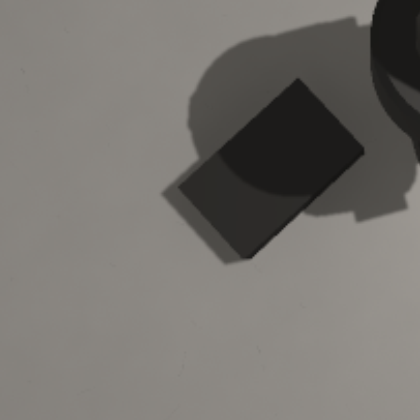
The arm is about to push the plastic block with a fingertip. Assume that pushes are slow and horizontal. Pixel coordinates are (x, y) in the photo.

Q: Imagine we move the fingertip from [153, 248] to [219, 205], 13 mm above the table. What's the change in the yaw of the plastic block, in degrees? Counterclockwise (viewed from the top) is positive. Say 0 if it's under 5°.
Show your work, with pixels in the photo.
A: In the photo, it goes mostly right.
The center of mass is at [273, 169].
The push's line passes through the center of mass.
Pushing right, through the center of mass, slides it with almost no turn.
Answer: 0
